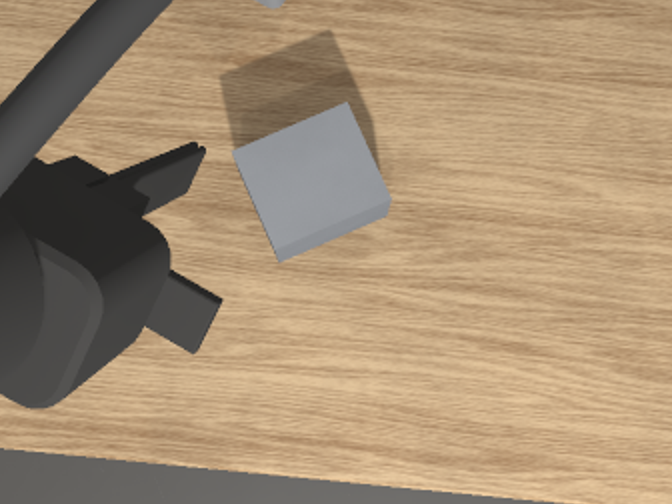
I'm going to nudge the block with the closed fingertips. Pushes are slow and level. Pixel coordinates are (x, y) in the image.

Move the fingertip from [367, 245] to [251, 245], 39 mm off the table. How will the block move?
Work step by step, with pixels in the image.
In the image, it goes mostly left.
The center of mass is at [312, 184]. Projected to the push's height, it's at [311, 178].
The push's line passes below the center of mass.
Pushing left, below the center of mass, turns it clockwise.
Answer: It slides, and turns clockwise by about 15° (seen from above).
